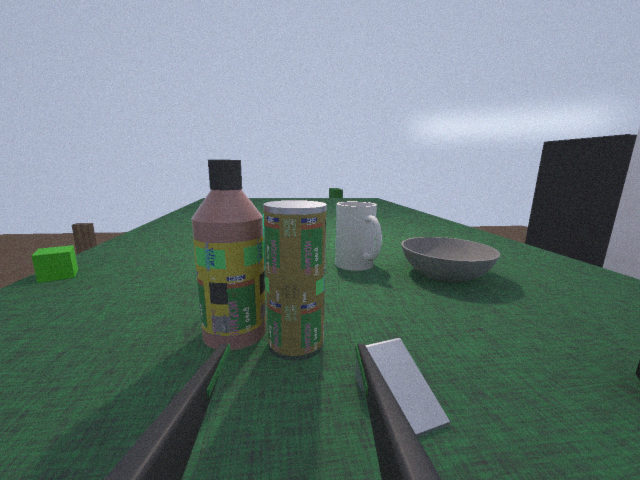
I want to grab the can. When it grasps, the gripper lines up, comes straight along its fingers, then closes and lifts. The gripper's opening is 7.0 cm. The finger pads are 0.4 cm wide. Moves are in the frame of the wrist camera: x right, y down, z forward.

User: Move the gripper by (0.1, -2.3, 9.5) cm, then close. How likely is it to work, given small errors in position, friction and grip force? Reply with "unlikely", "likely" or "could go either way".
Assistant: could go either way

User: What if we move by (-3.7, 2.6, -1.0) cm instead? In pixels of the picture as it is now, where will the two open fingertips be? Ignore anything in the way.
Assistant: (154, 403) and (287, 402)

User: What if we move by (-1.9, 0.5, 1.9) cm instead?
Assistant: (209, 343) and (321, 343)

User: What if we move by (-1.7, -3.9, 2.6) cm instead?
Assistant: (215, 271) and (323, 272)
